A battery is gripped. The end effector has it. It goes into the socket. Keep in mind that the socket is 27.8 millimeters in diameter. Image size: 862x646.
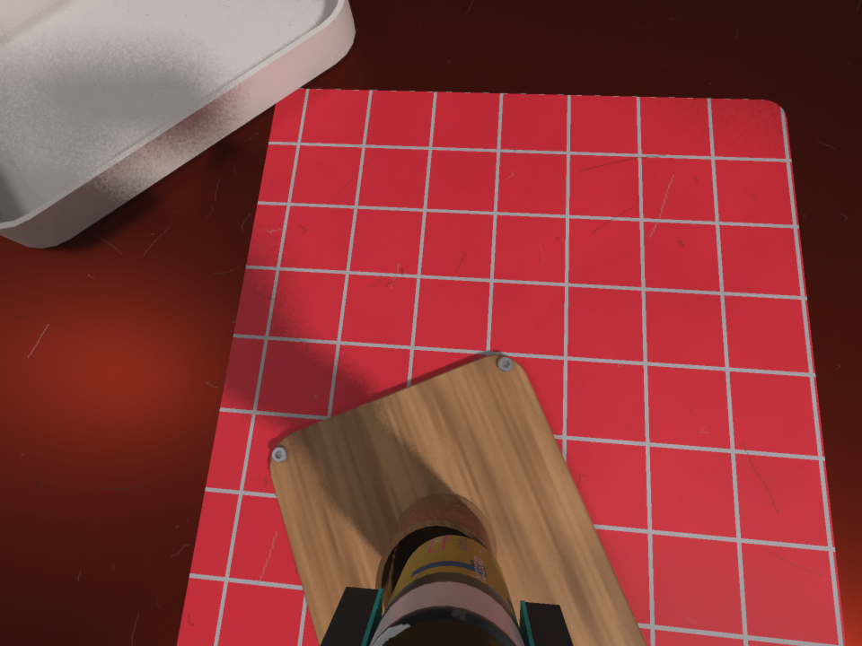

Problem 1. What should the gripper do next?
Shift the battery 3.8 mm left. Then guide it straight in.
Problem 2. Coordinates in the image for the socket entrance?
(437, 586)
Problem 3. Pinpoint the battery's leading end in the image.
(452, 593)
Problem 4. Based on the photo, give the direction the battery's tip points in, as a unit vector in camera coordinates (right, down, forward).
[0.07, 0.23, 0.97]
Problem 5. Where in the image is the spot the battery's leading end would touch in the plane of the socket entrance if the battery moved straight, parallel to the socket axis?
(452, 590)
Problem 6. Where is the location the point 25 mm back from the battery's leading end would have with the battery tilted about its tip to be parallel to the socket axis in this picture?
(450, 637)
